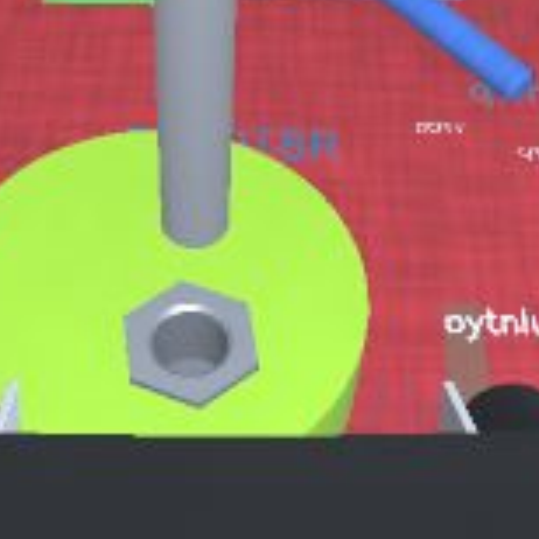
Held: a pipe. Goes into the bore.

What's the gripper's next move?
It's lined up and straight, so push it straight in.

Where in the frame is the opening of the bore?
(190, 339)

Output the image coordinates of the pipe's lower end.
(194, 221)

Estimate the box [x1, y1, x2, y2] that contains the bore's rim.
[152, 308, 228, 372]

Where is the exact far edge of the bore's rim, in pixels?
(189, 308)

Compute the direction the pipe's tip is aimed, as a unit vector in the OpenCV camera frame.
[-0.01, 0.65, 0.76]

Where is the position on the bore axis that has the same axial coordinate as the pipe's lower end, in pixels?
(188, 218)

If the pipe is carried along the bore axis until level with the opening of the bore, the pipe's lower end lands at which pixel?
(196, 342)

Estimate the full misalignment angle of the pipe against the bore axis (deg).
0
